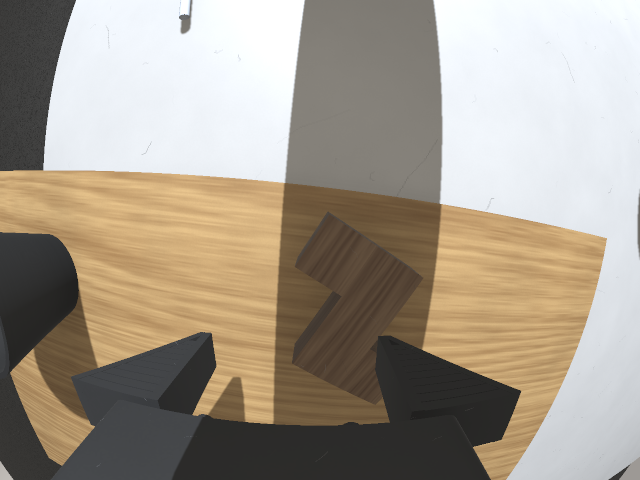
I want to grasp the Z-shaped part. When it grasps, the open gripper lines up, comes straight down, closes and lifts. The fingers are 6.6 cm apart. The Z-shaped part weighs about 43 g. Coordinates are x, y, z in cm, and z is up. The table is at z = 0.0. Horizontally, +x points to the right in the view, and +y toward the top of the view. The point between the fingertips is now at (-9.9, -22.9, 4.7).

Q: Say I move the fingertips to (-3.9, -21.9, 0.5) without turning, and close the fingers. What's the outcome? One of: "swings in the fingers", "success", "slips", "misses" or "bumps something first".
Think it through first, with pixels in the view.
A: Open fingertips: (350, 295) and (465, 291)
Their height above the table: 0.5 cm
Way in: a finger hits the Z-shaped part at (345, 291).
Answer: bumps something first
